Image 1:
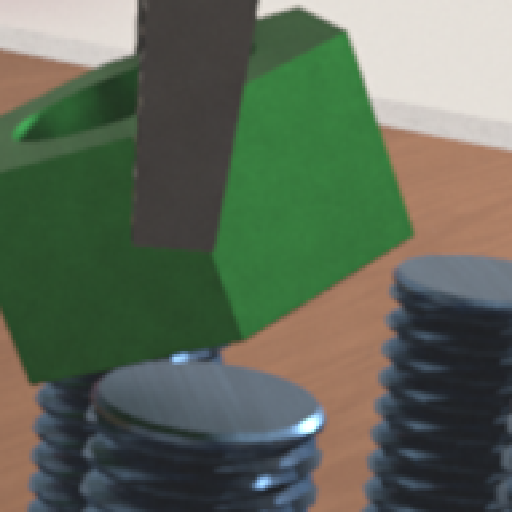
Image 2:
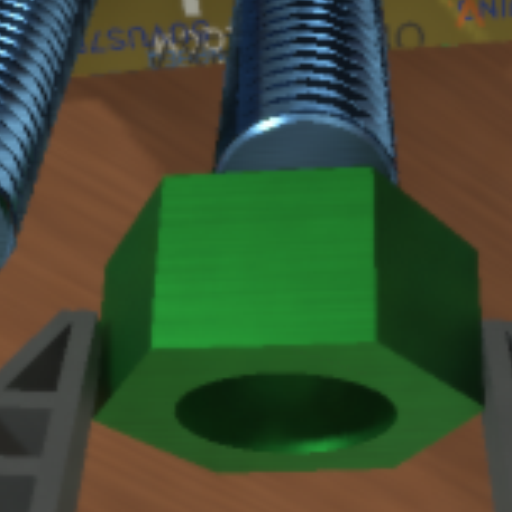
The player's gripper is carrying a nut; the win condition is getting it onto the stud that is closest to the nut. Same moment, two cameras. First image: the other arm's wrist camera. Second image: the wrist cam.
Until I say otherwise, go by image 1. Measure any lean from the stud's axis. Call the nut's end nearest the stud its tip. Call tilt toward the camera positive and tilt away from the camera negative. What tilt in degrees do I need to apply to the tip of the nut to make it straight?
+2°

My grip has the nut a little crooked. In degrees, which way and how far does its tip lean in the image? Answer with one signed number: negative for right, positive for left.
-25°

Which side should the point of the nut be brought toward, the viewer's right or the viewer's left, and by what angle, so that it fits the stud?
The viewer's left, 25°

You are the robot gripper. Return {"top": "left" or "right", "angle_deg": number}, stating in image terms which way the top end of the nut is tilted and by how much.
{"top": "left", "angle_deg": 25}

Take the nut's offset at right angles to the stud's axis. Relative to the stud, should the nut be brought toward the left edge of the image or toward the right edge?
It should be brought toward the right edge.

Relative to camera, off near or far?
Far
